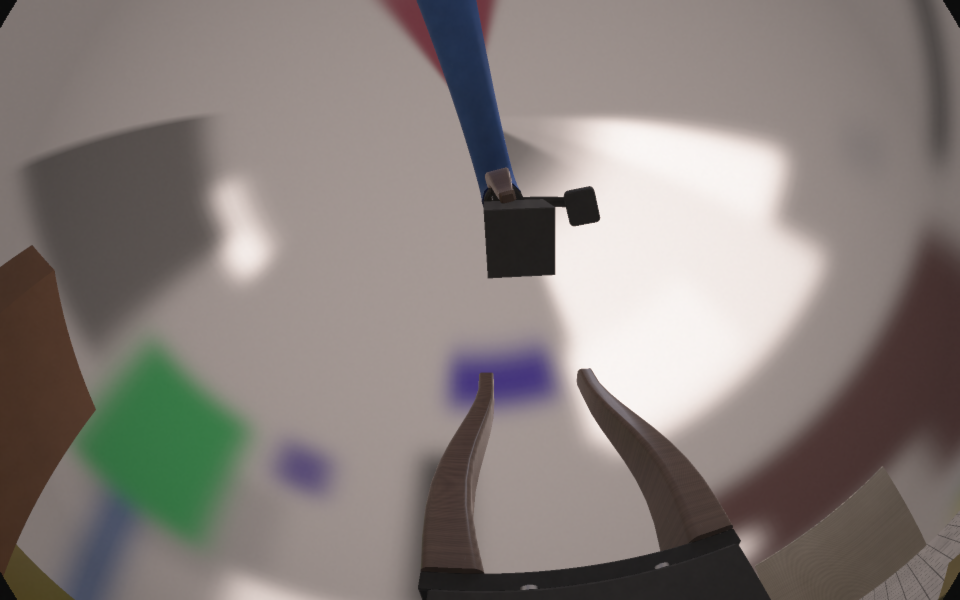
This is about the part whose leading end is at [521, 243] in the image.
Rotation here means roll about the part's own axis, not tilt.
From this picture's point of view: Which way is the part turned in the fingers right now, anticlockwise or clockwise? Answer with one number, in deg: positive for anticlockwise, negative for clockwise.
-12
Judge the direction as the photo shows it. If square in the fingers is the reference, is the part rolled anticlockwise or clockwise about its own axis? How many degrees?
clockwise, 12°
